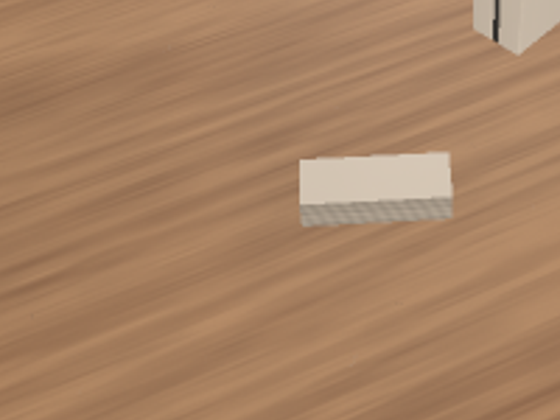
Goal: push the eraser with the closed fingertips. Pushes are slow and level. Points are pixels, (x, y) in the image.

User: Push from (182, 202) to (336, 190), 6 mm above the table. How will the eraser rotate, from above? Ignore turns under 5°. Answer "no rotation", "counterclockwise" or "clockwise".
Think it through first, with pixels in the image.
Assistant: In the image, it goes mostly right.
The center of mass is at (375, 189).
The push's line passes through the center of mass.
Pushing right, through the center of mass, slides it with almost no turn.
Answer: no rotation
